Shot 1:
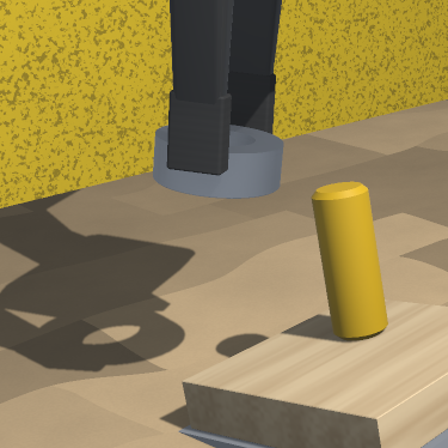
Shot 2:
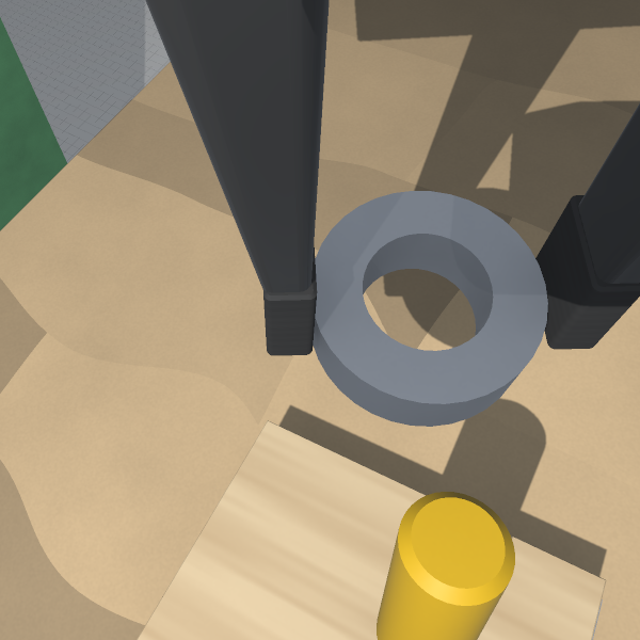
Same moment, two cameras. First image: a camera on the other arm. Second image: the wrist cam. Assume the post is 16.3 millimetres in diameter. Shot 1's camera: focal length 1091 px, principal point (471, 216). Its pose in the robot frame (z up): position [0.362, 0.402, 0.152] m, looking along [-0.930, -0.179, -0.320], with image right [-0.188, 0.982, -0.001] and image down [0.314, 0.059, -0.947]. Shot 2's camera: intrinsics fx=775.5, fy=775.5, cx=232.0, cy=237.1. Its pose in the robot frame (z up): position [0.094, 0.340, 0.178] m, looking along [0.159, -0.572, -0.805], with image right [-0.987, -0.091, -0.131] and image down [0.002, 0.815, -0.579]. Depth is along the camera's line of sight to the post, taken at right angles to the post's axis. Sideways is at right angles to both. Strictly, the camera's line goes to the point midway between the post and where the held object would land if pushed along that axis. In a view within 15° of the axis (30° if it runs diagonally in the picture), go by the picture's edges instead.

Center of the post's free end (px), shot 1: (338, 187)
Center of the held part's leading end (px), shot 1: (217, 180)
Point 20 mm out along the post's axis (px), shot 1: (327, 117)
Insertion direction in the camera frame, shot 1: [0.12, 0.96, 0.24]
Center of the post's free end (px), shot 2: (457, 541)
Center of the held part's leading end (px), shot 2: (415, 321)
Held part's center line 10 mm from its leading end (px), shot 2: (424, 297)
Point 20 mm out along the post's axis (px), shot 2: (482, 476)
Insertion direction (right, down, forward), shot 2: [0.06, 0.68, 0.73]
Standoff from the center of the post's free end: 5.6 mm
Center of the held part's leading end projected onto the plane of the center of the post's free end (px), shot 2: (411, 341)
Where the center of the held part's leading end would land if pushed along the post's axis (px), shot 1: (220, 200)

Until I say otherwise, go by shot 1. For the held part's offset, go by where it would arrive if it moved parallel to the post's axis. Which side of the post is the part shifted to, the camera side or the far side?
The far side, 9.0 mm.

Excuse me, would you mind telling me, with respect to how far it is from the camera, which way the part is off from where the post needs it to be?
Too far from the camera

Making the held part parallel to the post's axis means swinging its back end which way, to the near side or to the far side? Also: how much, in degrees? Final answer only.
Far side, 5 deg

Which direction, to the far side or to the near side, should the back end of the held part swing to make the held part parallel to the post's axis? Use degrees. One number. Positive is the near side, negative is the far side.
-5

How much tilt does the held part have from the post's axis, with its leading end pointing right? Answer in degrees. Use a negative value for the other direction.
-14

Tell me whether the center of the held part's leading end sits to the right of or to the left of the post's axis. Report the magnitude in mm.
Left, 33.2 mm

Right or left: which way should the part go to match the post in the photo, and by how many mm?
Right, 33.2 mm

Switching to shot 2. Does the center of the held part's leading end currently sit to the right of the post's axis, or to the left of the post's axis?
Left

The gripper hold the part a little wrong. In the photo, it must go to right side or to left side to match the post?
Right side
